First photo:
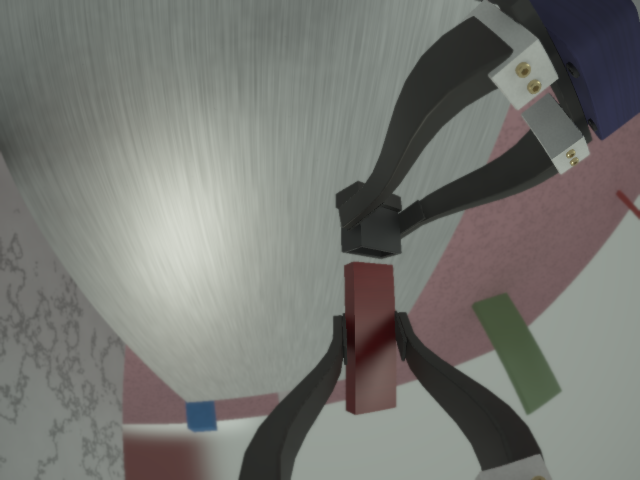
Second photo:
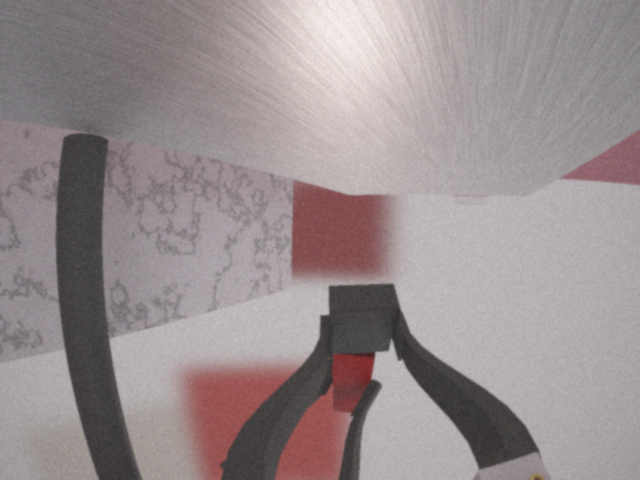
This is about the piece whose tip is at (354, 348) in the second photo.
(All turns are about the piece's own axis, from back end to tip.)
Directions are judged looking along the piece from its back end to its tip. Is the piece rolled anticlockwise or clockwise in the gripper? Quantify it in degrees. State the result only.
26.8 deg clockwise
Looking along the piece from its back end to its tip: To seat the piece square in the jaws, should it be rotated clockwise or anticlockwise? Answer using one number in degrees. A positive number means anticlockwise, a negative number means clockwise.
26.8
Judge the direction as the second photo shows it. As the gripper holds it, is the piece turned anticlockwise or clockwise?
anticlockwise
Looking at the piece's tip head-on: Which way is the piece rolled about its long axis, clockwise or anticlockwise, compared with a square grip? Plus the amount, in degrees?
26.8 deg anticlockwise
